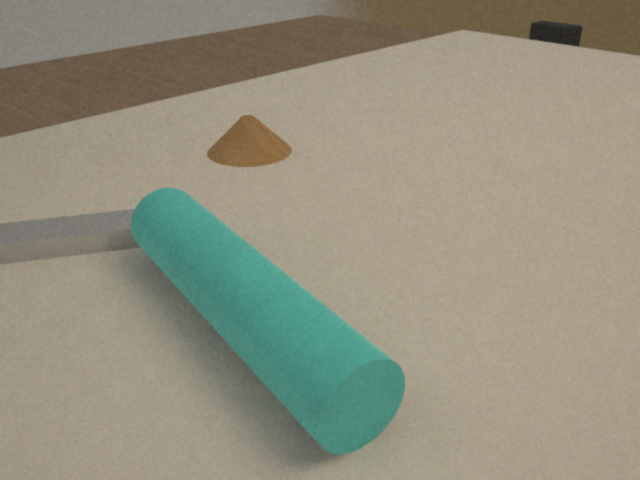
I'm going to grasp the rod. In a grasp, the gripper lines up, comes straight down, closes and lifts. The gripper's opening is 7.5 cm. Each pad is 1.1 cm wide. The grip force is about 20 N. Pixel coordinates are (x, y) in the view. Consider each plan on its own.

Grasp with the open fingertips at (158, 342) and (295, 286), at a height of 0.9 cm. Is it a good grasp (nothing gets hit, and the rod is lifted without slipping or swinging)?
Yes.

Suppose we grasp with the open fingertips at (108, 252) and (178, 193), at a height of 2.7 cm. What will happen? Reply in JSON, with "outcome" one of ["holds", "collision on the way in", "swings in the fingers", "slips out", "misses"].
{"outcome": "slips out"}

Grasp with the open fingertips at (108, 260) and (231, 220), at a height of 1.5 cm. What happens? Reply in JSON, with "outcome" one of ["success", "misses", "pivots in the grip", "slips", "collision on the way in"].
{"outcome": "success"}

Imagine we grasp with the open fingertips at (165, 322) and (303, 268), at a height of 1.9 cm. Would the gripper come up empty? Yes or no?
No

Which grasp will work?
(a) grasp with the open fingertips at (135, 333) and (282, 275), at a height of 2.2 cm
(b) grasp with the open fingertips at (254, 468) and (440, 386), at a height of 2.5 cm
(a)

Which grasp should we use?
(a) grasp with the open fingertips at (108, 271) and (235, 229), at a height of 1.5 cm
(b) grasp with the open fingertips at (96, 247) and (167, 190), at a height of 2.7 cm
(a)
